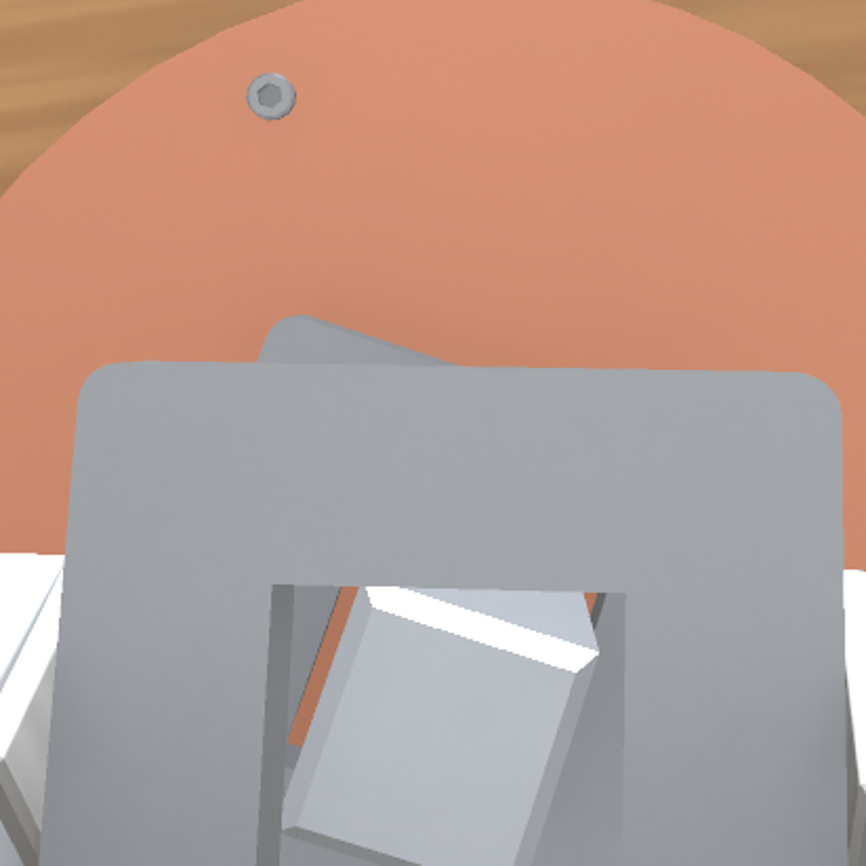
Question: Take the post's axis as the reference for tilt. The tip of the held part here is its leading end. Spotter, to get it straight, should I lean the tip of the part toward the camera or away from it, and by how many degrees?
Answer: Toward the camera, 2°
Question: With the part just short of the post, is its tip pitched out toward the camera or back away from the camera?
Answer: Back away from the camera
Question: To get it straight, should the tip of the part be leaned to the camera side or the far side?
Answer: Lean it 2° to the camera side.
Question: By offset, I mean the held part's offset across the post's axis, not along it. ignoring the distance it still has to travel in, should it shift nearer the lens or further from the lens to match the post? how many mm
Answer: further from the lens, 4.0 mm
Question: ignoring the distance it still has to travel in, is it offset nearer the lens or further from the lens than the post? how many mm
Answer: nearer the lens, 4.0 mm
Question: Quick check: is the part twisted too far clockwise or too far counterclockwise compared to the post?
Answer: counterclockwise
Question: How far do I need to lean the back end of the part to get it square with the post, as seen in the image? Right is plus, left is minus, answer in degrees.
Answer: 9°
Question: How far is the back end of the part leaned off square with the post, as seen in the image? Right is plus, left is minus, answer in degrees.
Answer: -9°
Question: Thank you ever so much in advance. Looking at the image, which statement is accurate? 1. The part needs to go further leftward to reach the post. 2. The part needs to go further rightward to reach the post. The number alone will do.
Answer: 1
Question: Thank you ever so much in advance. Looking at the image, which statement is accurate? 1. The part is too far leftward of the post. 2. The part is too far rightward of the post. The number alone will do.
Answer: 2
